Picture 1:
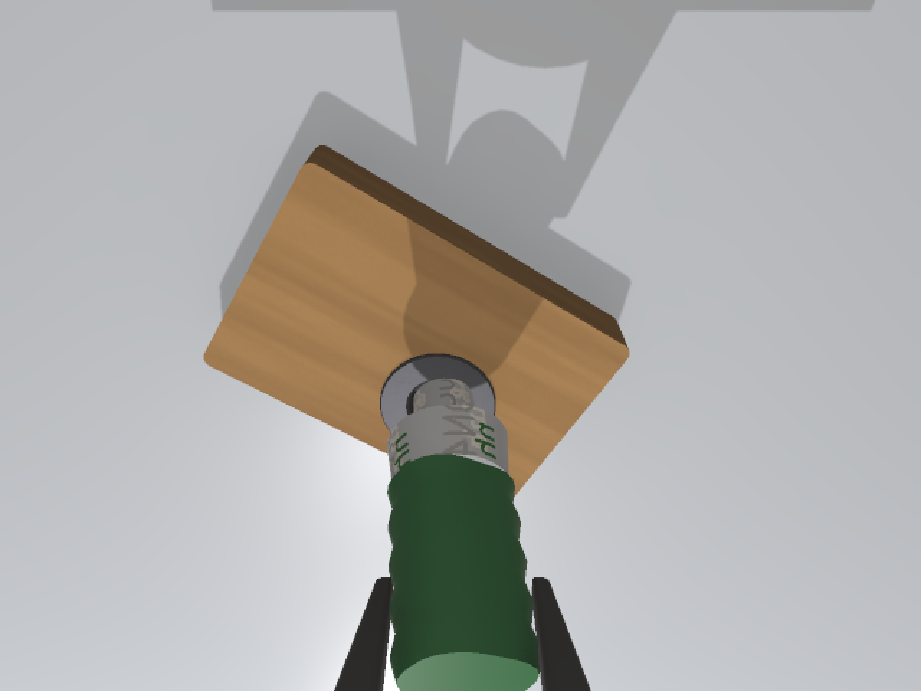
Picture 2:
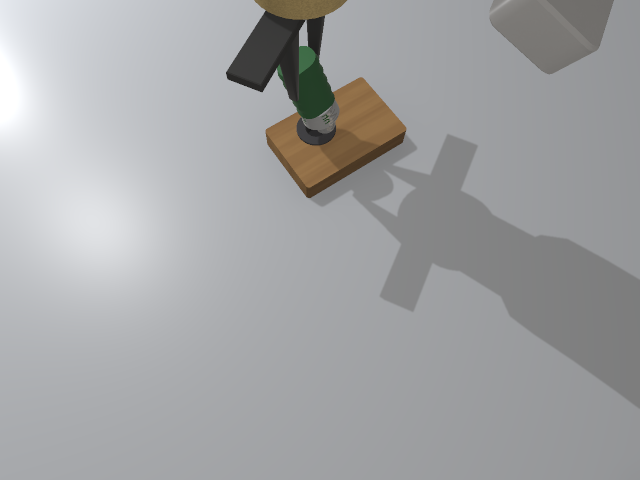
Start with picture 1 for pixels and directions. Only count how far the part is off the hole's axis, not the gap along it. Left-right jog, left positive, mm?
1.4 mm

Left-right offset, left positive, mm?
-1.4 mm

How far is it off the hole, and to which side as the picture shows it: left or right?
1.4 mm to the right

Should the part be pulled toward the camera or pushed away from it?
pushed

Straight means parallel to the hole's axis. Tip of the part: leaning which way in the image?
Left

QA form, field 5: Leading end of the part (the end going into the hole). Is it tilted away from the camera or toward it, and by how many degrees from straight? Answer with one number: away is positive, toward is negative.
-17°

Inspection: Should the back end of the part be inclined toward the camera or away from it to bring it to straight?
The back end should be inclined 17° toward the camera.
